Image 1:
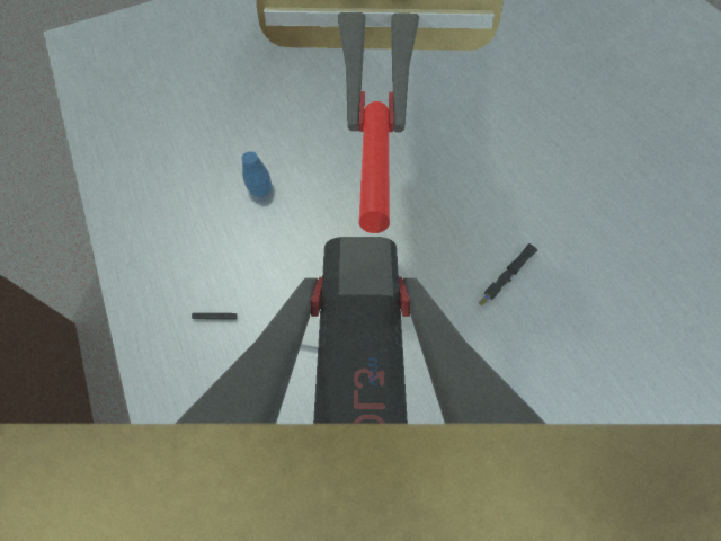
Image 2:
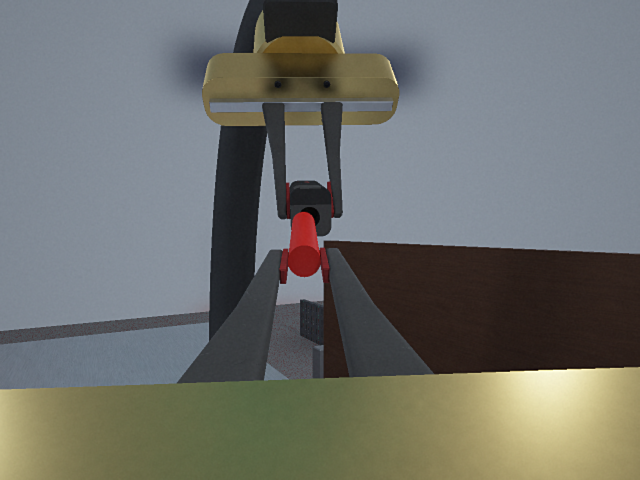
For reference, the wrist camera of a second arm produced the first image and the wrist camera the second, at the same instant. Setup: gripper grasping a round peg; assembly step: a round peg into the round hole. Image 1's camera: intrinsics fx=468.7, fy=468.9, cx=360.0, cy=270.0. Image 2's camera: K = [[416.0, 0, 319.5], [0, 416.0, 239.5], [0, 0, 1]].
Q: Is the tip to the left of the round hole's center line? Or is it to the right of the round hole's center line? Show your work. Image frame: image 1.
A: Tip at x=374, y=222, round hole at x=363, y=268
Gap along the axis ≈ 20.1 mm
Pushed straight in, it lands at x=375, y=268
Its miss has a component of 12.1 px to the right
Scale that way ≈ 3.1 px/mm
Offset = 12.1 / 3.1 = 3.9 mm
=> Right
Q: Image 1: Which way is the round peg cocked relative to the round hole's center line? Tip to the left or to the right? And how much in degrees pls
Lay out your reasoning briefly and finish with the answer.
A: Tip at x=374, y=222
50 mm back along its center line: x=376, y=137
If it were straight, that would be at x=372, y=134
The difference has a component of 3.8 px to the right
At about 2.41 px/mm, that's 3.8 / 2.41 = 1.6 mm
Its rear end leans asin(1.6 / 50) = 2° that way, so its tip points to the left
=> 2° left
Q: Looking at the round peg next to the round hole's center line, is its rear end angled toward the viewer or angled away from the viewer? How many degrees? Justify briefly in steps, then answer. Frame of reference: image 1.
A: Tip at x=374, y=222
50 mm back along its center line: x=376, y=137
If it were straight, that would be at x=372, y=134
The difference has a component of 3.6 px away from the viewer
At about 2.02 px/mm, that's 3.6 / 2.02 = 1.8 mm
Its rear end leans asin(1.8 / 50) = 2° that way, so its tip points toward the viewer
=> 2° away
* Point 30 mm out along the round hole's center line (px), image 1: x=363, y=202
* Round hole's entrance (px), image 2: x=309, y=217
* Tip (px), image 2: x=303, y=223
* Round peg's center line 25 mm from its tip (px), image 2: x=303, y=233
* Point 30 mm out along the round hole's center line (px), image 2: x=312, y=226
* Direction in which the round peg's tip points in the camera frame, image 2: [-0.04, -0.22, 0.97]
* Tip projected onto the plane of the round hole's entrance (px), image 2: x=302, y=217
